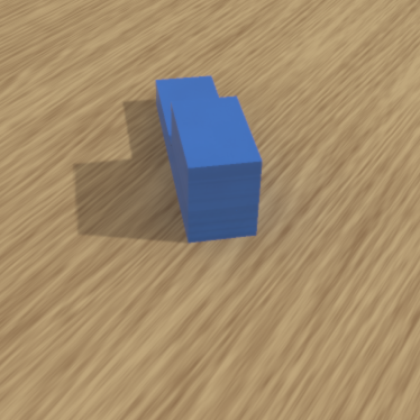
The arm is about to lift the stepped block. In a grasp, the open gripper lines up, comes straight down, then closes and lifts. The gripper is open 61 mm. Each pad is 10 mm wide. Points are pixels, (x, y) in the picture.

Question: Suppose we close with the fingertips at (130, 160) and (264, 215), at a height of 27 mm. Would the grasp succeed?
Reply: No
